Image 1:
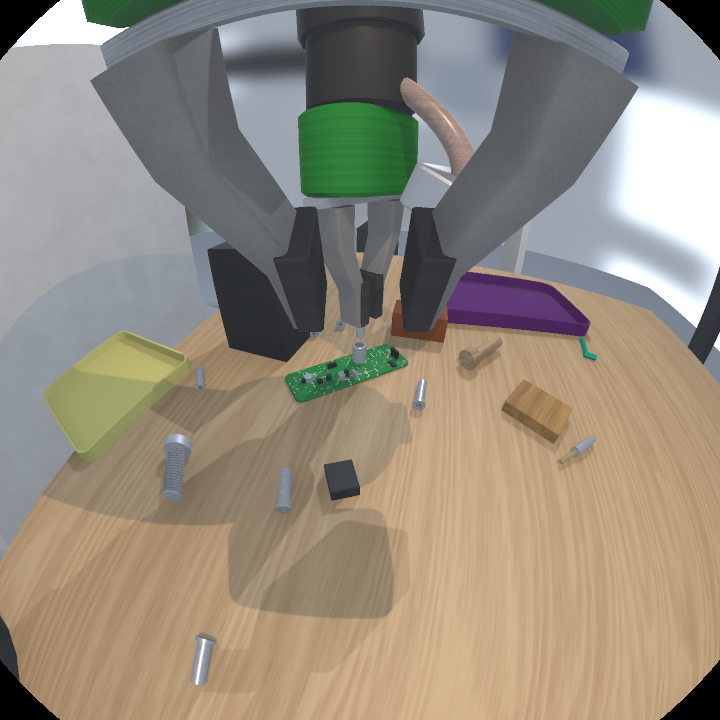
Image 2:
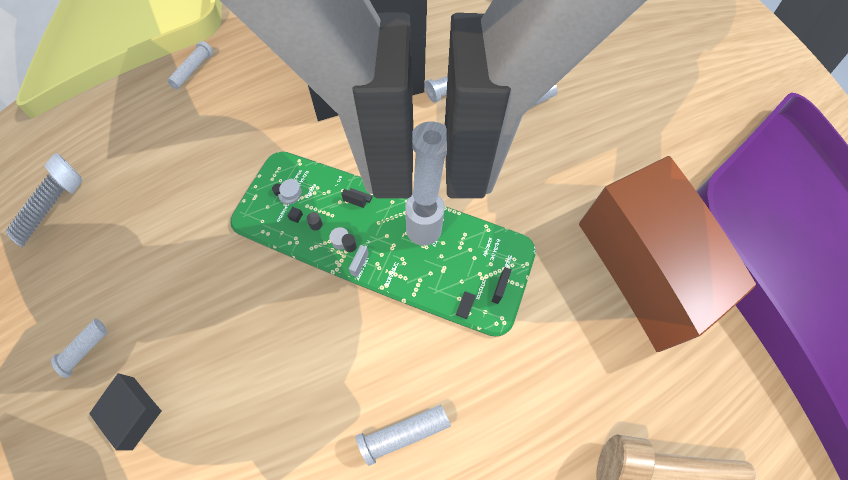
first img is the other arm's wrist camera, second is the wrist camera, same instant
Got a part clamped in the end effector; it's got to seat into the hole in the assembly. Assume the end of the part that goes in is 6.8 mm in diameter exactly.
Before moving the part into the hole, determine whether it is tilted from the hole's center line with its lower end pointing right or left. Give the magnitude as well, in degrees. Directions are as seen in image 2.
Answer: left, 2°

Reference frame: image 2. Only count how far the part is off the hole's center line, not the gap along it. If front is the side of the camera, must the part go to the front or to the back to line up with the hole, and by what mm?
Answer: To the back, 0.8 mm.

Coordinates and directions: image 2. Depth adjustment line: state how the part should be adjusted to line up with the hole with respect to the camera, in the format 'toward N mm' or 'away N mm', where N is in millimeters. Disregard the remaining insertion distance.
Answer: away 0.8 mm
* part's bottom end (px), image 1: (360, 336)
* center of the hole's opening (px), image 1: (359, 344)
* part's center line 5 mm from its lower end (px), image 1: (360, 331)
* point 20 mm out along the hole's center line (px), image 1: (359, 323)
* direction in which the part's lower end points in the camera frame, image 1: [-0.03, 0.82, 0.57]
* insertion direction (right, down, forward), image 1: [-0.01, 0.80, 0.59]
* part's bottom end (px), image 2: (425, 194)
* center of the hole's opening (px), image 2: (424, 206)
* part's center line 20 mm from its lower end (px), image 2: (430, 150)
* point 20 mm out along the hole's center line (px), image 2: (426, 167)
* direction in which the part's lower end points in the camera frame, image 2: [-0.06, 0.41, 0.91]
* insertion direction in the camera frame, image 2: [-0.02, 0.41, 0.91]
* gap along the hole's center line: 8.1 mm
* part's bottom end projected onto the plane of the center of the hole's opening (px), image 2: (424, 208)
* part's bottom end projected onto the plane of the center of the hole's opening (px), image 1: (360, 345)
